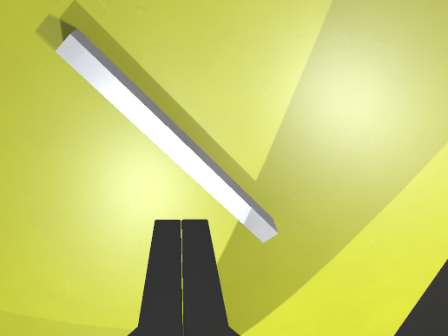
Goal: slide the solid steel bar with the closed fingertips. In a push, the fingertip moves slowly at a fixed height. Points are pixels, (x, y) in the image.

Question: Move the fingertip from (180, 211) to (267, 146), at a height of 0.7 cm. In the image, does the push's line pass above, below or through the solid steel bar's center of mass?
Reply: Below it

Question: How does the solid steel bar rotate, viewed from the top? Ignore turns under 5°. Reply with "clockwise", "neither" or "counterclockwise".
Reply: counterclockwise
